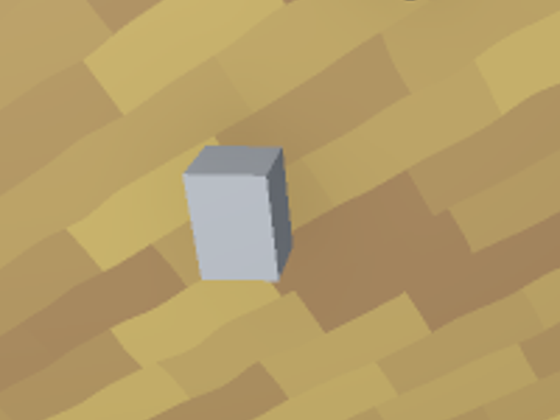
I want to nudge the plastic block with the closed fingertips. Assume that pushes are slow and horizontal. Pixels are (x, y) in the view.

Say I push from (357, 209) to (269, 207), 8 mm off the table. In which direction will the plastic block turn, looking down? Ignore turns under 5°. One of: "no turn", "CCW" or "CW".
no turn

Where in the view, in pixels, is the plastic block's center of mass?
(242, 212)

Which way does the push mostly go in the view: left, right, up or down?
left
